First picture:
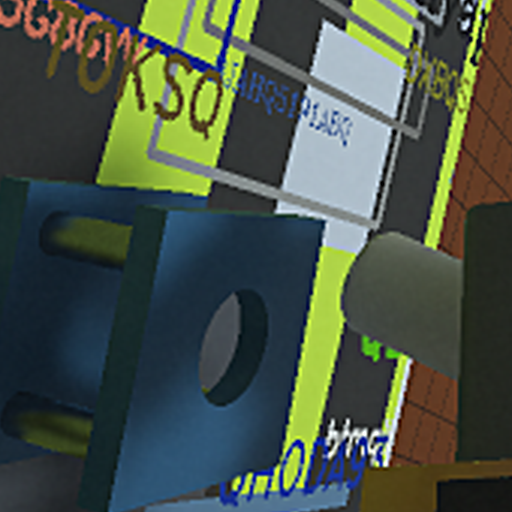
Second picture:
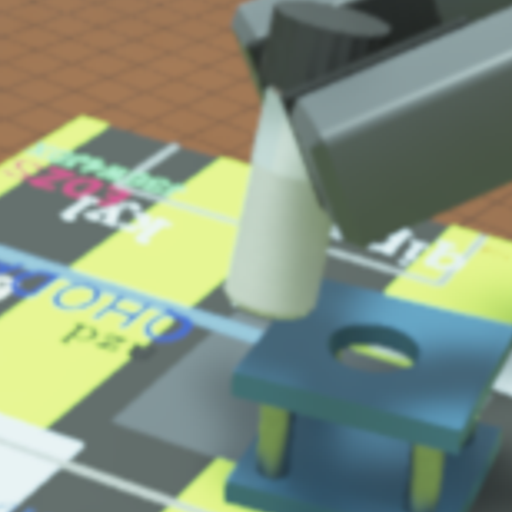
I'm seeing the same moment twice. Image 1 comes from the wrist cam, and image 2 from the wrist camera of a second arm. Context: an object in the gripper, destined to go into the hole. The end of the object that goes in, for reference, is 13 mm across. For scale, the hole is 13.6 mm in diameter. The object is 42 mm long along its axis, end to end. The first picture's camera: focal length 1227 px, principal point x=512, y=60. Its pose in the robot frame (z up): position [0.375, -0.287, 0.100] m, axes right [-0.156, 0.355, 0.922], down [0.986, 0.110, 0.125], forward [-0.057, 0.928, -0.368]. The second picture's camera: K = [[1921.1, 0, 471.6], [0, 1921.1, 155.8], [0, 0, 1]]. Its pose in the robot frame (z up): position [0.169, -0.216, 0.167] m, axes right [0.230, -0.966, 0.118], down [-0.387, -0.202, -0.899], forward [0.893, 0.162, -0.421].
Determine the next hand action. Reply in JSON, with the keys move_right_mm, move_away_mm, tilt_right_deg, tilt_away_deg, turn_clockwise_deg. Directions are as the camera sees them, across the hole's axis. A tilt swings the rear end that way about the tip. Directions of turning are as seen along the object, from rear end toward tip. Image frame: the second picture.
{"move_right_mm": 15.6, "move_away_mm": 5.2, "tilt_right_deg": -7, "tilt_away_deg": -9, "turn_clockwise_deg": 0}

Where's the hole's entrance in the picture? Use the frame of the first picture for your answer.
x=235, y=347

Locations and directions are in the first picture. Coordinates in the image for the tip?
x=370, y=278

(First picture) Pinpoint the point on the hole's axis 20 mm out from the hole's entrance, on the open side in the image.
x=387, y=385

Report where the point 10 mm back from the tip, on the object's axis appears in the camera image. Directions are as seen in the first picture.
x=436, y=309

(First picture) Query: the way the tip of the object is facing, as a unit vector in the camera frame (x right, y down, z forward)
[-0.85, -0.29, 0.44]

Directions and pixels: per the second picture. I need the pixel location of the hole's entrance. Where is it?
x=373, y=347

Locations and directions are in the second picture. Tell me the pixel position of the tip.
x=268, y=301

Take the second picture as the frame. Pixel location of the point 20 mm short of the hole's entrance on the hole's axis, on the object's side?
x=387, y=225

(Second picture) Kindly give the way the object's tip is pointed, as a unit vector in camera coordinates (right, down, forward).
[-0.23, 0.94, 0.26]

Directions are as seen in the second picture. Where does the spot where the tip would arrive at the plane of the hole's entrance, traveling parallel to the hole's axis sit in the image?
x=264, y=356

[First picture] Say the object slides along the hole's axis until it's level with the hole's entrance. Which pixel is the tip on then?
x=308, y=265

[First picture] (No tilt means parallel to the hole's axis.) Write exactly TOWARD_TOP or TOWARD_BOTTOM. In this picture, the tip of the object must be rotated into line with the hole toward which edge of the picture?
TOWARD_BOTTOM

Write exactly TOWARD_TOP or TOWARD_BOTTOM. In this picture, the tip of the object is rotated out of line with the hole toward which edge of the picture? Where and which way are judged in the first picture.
TOWARD_TOP
